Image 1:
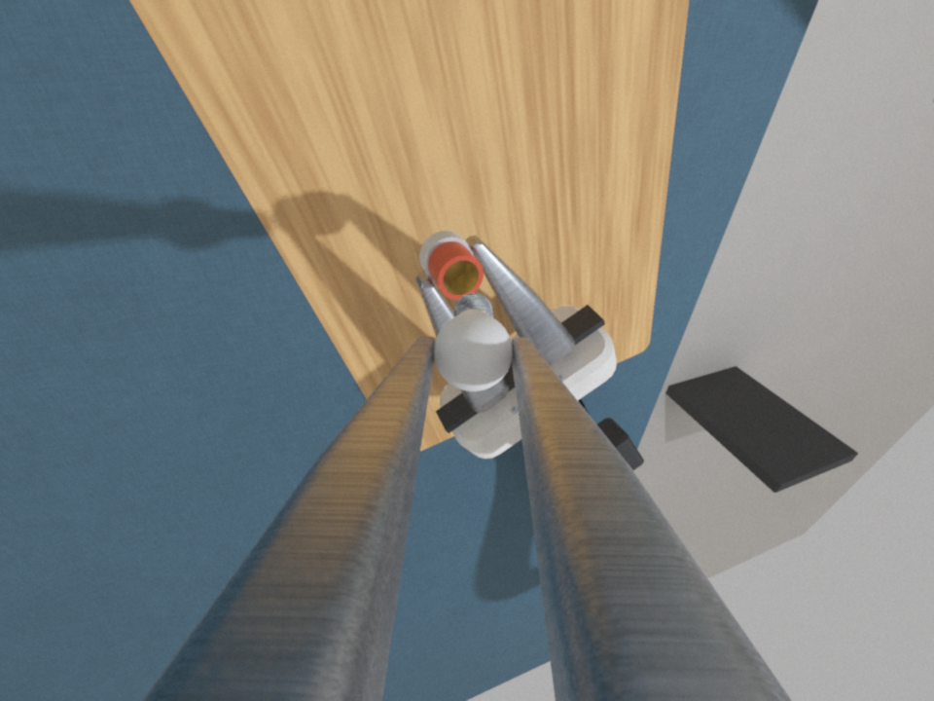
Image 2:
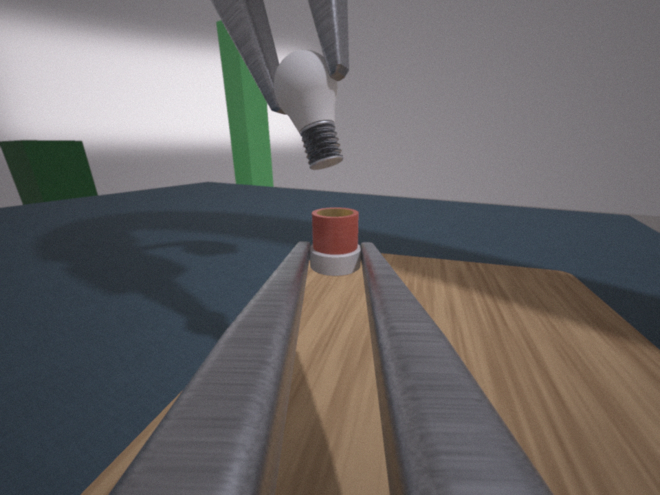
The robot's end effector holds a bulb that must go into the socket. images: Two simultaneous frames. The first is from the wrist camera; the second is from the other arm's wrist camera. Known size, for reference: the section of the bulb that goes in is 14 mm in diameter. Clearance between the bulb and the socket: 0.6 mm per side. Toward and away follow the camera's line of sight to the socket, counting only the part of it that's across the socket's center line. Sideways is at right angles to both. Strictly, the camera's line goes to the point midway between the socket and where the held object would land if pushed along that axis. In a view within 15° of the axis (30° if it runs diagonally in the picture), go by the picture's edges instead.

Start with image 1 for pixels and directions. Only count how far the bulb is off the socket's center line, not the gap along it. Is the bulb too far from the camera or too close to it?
Too far from the camera, by 1.6 mm.
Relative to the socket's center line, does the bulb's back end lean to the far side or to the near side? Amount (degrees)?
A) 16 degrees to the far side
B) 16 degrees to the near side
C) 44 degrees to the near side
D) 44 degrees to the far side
B
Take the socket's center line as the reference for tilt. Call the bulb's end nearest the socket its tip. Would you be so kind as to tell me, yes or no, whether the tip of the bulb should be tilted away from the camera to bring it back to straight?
No
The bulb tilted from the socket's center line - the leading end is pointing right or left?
Right
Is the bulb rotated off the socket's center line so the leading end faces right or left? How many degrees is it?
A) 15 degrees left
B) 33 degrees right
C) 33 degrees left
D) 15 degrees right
D
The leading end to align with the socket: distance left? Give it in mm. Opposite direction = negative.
-3.2
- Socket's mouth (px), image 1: x=461, y=278
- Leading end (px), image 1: x=473, y=309
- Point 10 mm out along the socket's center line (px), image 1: x=469, y=289
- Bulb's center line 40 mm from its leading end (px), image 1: x=472, y=372
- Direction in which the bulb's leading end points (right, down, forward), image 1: [0.02, -0.53, 0.85]
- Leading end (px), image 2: x=326, y=164
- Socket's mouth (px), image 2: x=335, y=212
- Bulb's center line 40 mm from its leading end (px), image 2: x=298, y=59
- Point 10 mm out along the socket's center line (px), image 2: x=335, y=187
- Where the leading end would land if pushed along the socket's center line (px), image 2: x=327, y=213
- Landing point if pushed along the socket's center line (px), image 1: x=456, y=285
